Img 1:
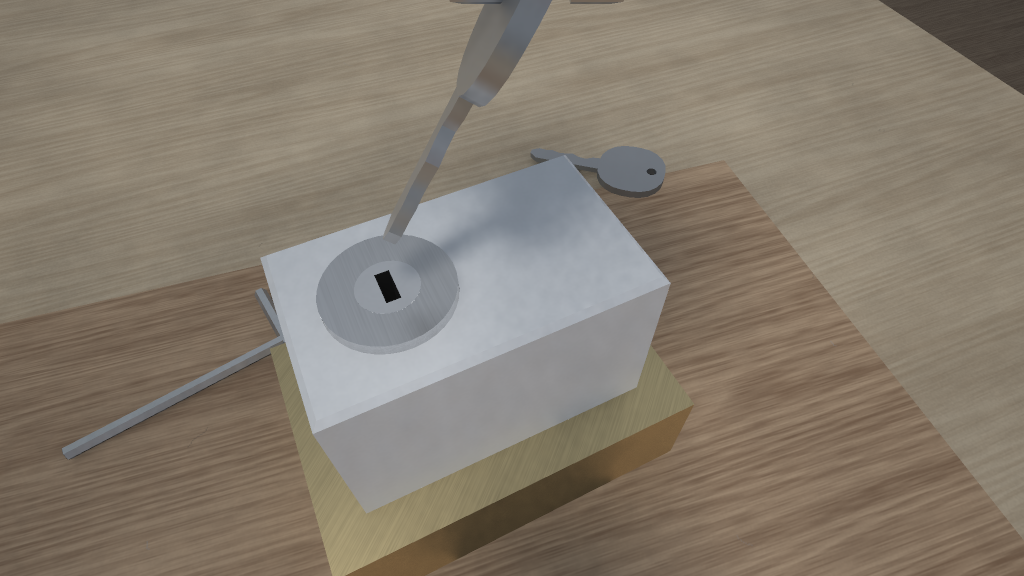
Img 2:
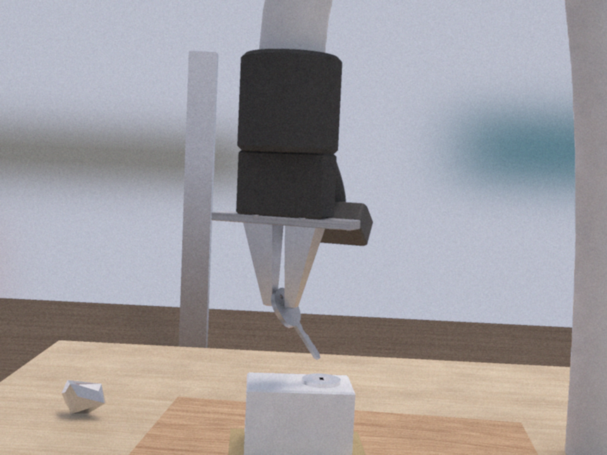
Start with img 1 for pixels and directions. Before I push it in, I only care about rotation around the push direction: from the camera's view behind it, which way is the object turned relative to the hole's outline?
Clockwise
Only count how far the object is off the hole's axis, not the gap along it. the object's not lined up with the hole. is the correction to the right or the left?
to the left
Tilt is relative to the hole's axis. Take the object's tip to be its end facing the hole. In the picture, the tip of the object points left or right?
left
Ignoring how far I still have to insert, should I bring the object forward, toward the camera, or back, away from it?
I should bring it back.
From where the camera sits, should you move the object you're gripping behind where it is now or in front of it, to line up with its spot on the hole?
Behind
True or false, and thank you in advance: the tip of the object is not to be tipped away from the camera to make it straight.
False
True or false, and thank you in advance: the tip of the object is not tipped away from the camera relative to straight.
True
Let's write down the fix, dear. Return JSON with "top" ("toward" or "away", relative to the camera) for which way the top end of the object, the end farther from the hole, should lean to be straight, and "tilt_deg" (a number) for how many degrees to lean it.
{"top": "toward", "tilt_deg": 6}
